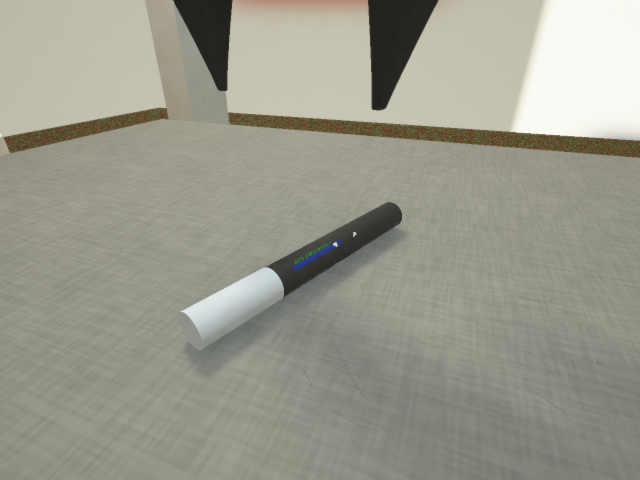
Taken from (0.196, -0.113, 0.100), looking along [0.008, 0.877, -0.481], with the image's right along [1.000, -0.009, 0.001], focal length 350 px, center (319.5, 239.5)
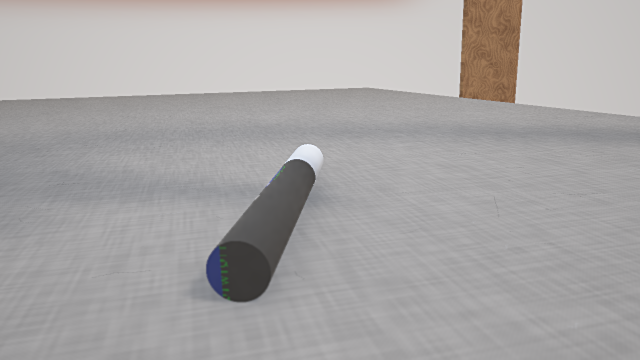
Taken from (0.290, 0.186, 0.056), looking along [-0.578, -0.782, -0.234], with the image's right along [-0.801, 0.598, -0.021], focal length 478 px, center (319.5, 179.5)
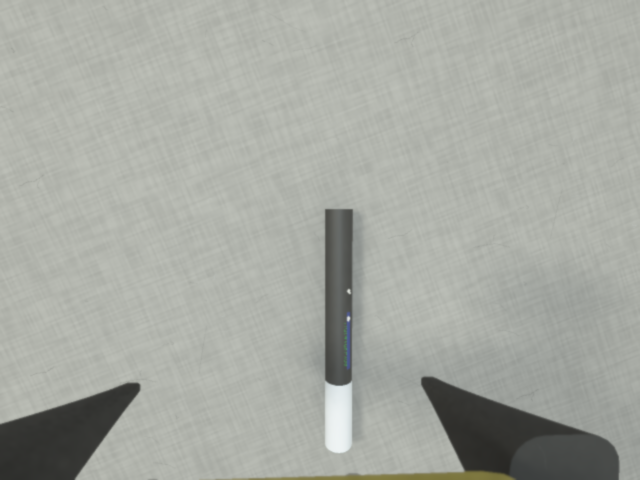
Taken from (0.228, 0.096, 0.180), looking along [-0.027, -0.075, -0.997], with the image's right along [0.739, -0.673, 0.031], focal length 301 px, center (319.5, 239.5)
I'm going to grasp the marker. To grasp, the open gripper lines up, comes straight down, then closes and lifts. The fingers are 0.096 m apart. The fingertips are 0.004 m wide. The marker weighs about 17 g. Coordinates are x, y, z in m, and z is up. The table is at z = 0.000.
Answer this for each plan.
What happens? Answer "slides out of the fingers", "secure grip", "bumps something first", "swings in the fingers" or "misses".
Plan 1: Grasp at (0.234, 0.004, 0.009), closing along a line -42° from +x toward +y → bumps something first
